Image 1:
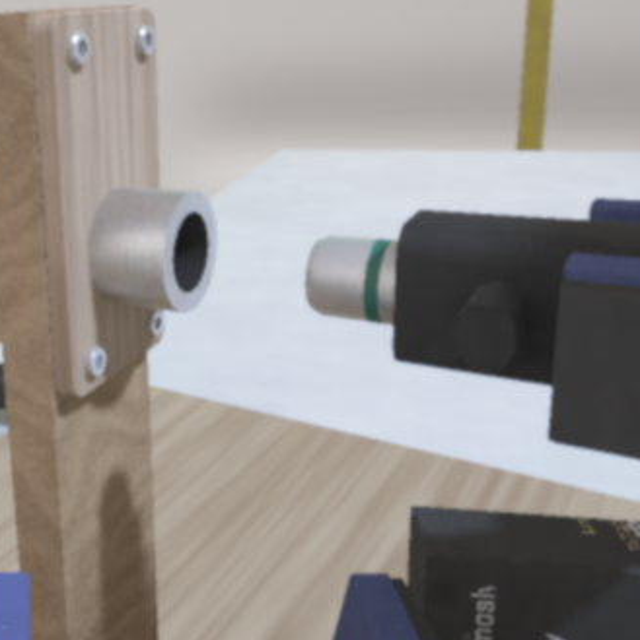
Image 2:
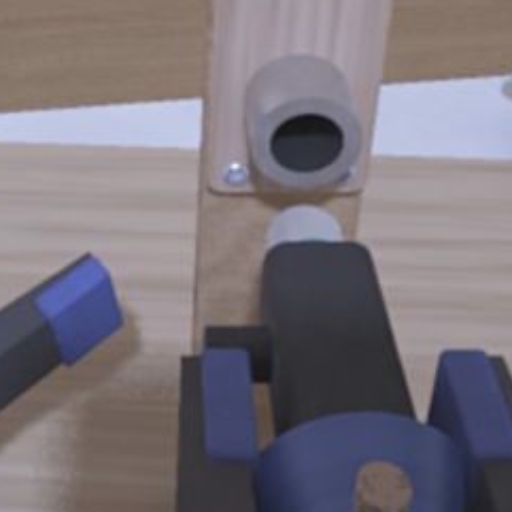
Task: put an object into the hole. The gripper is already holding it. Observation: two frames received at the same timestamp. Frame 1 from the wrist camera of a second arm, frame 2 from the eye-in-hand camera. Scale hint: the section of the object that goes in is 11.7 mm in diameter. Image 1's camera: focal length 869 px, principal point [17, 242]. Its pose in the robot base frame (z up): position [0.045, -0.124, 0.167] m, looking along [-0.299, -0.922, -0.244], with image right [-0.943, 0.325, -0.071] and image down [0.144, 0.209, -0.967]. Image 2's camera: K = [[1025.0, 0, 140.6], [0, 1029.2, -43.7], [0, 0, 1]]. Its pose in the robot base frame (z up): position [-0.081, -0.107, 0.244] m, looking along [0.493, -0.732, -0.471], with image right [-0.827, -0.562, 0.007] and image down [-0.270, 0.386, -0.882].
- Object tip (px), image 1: [316, 274]
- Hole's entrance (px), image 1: [191, 252]
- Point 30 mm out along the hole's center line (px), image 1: [385, 272]
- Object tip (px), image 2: [302, 229]
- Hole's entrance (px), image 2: [306, 143]
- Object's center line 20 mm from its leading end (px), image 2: [322, 329]
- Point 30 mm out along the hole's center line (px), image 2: [336, 268]
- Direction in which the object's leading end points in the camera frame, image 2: [-0.01, -0.47, 0.88]
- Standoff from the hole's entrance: 21.6 mm
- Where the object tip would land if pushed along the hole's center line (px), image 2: [284, 143]
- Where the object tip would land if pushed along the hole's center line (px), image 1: [180, 258]

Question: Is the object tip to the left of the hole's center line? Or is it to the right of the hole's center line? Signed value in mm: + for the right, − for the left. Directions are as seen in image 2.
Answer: -3.9

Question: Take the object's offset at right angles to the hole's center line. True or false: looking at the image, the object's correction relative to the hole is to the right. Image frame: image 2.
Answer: True

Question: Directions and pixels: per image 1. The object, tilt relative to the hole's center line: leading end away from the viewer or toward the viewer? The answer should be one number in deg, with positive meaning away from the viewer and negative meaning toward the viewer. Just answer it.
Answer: 0

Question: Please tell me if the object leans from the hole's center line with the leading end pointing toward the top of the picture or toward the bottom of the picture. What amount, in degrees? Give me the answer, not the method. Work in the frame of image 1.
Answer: 0°
